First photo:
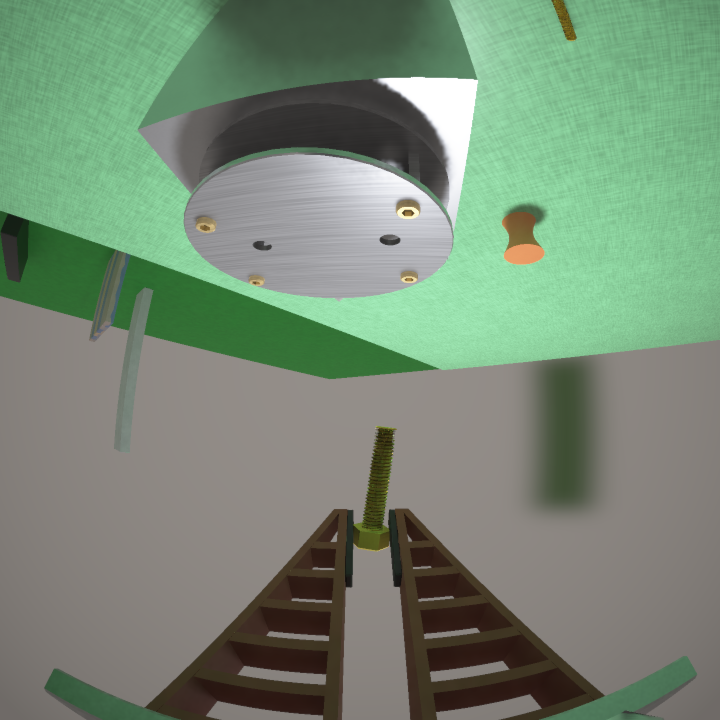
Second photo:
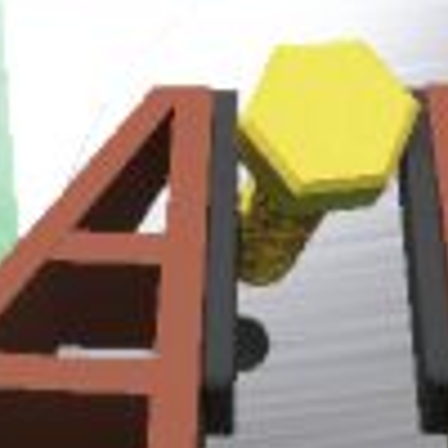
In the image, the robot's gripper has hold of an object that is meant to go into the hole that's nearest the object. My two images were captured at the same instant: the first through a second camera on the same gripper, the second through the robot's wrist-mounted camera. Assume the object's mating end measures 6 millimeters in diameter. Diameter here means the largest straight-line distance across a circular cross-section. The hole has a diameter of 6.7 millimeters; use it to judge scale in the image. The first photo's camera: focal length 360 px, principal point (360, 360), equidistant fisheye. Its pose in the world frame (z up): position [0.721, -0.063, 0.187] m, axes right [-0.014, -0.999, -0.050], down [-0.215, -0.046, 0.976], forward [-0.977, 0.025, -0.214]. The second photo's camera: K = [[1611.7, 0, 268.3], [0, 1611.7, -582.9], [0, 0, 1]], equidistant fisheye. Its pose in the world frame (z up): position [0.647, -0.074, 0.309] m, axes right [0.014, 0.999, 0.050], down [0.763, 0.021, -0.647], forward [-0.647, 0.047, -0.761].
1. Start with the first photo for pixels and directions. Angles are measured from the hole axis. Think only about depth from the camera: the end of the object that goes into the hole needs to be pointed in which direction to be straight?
Away from the camera

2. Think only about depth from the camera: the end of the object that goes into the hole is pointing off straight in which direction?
Toward the camera

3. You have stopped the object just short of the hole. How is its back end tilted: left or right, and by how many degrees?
Left, 5°

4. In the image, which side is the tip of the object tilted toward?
Right
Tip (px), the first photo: (386, 427)
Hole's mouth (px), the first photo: (390, 240)
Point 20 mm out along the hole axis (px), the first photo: (388, 298)
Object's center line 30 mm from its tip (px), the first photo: (371, 532)
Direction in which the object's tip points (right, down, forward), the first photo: [0.13, -0.98, 0.15]
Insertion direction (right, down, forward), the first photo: [0.05, -0.98, 0.21]
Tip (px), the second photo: (256, 251)
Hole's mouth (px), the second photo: (239, 343)
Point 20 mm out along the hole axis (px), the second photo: (246, 318)
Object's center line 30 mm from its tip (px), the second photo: (321, 132)
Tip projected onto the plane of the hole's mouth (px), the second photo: (234, 344)
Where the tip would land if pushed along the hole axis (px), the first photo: (391, 240)

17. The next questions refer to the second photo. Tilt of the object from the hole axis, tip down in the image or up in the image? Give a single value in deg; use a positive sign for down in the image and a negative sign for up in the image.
+4
